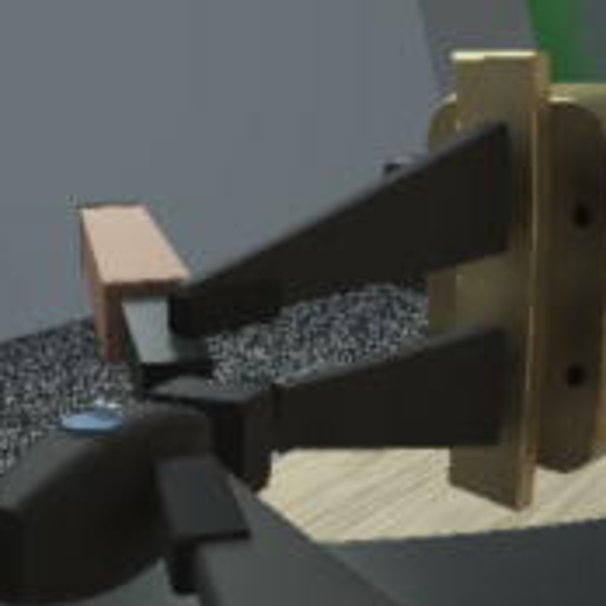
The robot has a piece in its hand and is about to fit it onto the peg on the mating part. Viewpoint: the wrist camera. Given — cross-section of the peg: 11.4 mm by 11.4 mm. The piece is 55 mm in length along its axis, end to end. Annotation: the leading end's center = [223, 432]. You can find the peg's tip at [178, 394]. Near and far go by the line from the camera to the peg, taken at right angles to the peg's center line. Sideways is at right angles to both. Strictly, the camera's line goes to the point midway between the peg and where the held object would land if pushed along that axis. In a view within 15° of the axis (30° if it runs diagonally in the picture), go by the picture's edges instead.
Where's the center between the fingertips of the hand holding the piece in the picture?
[67, 491]
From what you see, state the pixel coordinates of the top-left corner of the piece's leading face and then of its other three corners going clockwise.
[176, 376], [274, 385], [271, 488], [174, 474]
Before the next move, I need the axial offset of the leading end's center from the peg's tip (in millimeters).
15 mm
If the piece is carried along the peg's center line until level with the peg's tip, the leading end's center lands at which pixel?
[206, 399]
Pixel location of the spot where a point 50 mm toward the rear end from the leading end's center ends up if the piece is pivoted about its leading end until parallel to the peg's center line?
[309, 604]
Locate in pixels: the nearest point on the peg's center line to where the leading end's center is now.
[192, 427]
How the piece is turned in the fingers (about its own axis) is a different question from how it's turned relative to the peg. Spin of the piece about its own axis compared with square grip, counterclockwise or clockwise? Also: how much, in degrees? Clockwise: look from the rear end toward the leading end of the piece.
Clockwise, 3°
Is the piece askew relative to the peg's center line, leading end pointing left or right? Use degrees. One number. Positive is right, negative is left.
29
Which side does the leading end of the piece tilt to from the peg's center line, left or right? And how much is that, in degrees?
Right, 29°
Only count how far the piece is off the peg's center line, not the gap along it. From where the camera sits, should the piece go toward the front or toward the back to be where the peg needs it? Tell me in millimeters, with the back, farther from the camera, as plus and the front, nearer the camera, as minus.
-3 mm
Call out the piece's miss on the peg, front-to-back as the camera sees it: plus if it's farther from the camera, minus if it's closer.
+3 mm
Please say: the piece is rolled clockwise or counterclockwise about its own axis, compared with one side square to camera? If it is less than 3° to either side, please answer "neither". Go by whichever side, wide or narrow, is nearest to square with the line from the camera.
Clockwise
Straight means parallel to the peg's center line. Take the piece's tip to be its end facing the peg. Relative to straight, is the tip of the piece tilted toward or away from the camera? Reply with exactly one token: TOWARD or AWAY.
AWAY
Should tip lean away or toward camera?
toward
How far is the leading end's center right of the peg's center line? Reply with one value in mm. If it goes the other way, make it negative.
4
